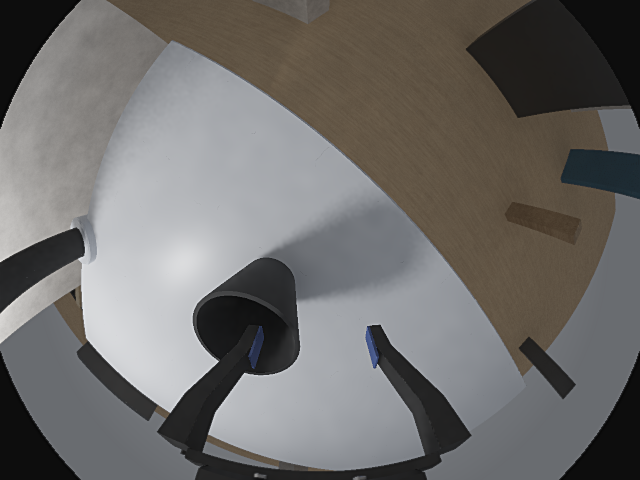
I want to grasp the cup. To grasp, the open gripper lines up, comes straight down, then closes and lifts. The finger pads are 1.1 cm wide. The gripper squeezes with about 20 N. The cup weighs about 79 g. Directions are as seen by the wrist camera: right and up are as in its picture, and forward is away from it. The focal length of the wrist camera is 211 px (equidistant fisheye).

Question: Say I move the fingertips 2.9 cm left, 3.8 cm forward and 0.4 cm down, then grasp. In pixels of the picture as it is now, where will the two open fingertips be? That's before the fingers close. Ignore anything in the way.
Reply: [243, 315] and [323, 318]

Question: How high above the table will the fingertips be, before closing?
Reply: 6.4 cm

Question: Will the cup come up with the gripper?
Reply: Yes
